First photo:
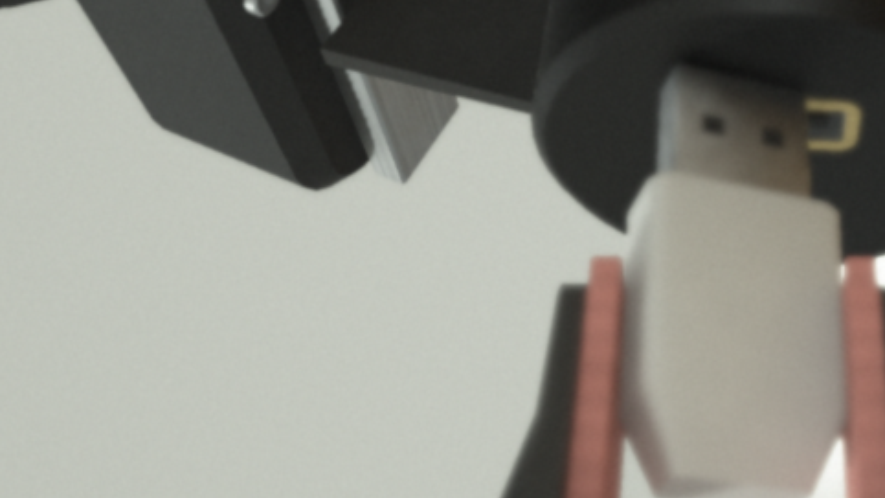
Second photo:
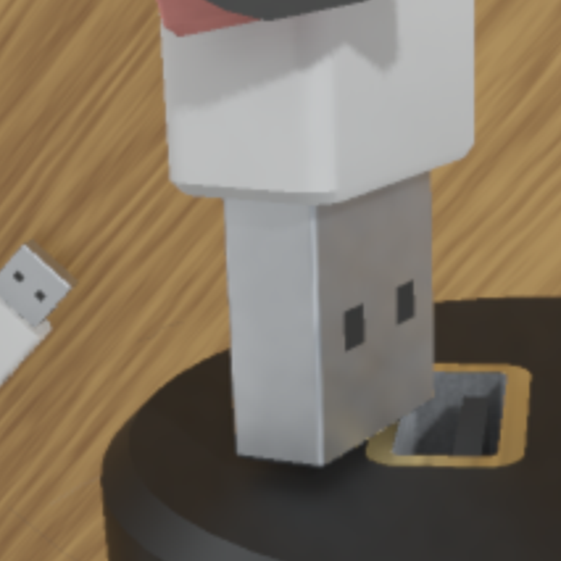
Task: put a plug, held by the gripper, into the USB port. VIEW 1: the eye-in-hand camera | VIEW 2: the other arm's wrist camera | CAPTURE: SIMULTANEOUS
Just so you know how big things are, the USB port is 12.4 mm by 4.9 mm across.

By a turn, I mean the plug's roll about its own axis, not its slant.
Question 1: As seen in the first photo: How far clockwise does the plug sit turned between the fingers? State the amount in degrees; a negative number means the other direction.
20
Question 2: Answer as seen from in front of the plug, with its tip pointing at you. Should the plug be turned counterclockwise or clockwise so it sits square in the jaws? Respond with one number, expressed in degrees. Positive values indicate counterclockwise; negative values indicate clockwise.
-20
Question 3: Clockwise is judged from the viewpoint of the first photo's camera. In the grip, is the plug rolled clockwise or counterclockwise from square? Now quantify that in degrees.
clockwise, 20 degrees
